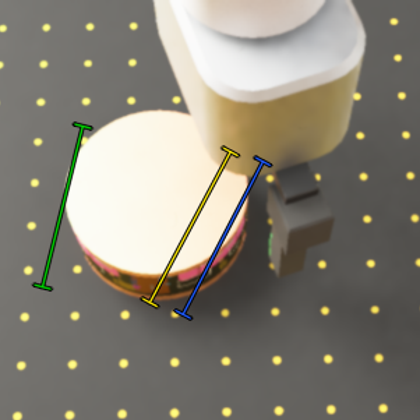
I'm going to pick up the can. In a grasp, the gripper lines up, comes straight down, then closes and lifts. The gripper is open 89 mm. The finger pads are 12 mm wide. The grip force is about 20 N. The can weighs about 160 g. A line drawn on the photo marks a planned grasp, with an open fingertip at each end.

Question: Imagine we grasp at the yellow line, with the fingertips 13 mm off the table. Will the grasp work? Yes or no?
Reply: Yes
